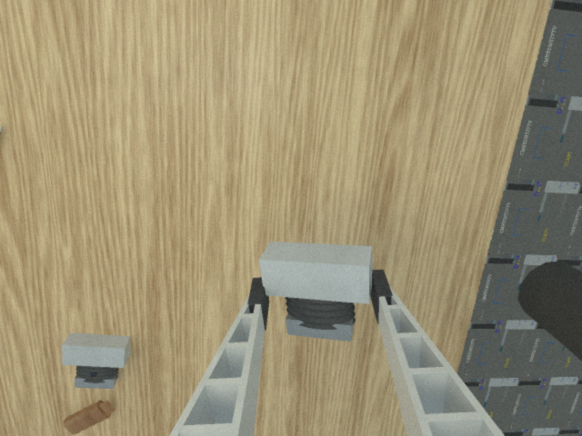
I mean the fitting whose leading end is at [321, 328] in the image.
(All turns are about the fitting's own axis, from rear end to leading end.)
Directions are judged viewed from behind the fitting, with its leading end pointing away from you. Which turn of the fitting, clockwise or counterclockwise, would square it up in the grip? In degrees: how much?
13.3 degrees counterclockwise
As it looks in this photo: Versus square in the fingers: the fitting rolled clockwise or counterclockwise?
clockwise
